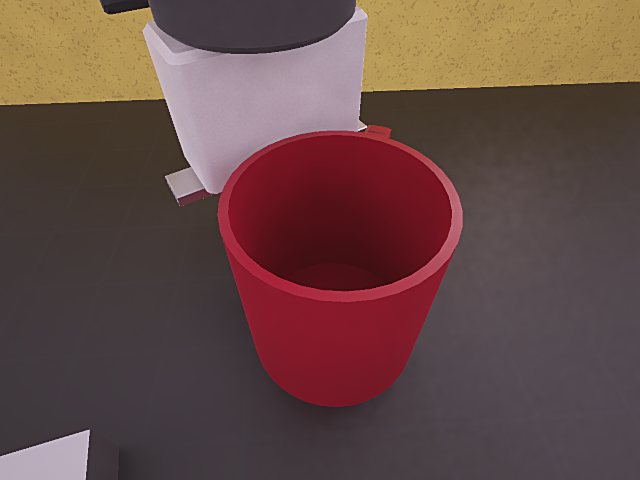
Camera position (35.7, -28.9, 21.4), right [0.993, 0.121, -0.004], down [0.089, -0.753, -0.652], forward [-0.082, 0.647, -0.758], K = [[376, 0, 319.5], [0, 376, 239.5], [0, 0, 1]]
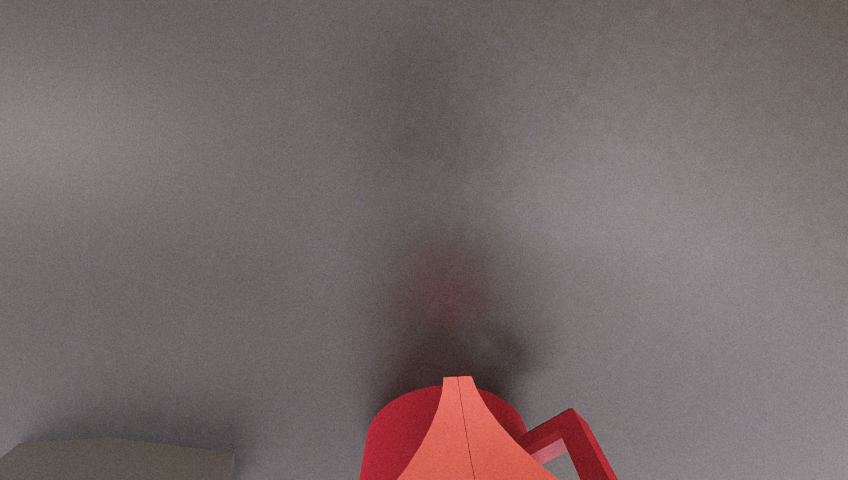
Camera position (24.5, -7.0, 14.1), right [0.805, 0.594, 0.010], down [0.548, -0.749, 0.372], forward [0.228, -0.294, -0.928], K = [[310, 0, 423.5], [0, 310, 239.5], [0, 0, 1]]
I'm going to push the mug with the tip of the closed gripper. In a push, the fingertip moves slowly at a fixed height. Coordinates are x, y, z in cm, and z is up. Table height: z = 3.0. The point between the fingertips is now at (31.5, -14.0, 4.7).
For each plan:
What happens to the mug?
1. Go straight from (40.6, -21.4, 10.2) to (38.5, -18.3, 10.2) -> It slides, and turns counterclockwise by about 15° (seen from above).
